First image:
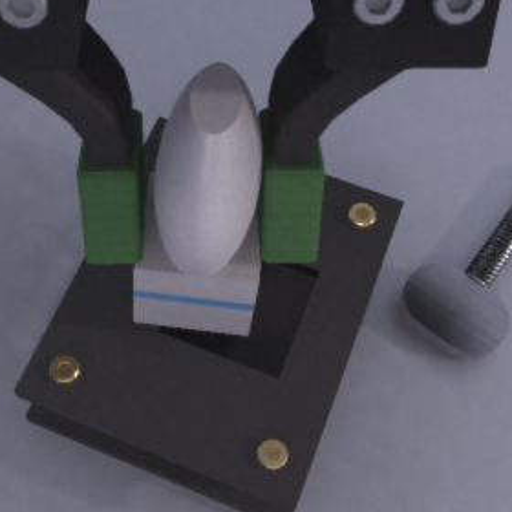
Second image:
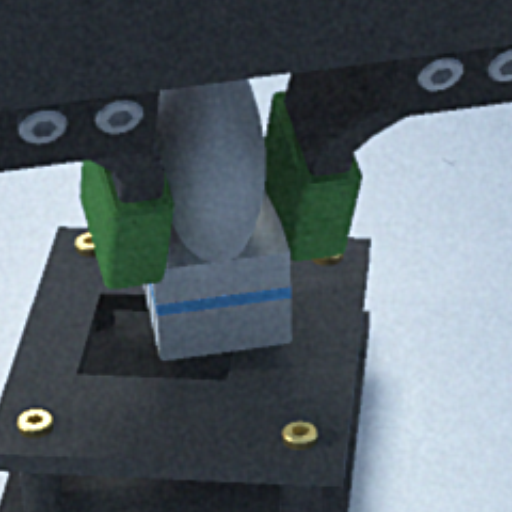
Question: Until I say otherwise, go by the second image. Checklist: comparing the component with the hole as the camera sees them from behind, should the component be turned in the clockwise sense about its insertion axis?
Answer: Yes

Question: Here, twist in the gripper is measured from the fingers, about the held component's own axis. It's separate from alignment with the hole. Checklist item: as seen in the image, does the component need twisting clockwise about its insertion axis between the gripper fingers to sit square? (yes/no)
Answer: No

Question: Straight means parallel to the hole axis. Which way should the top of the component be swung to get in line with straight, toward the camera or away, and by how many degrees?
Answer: Away from the camera, 7°

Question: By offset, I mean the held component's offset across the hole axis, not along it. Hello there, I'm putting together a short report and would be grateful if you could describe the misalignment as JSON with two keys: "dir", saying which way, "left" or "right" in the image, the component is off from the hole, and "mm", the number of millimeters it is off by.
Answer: {"dir": "right", "mm": 6.9}
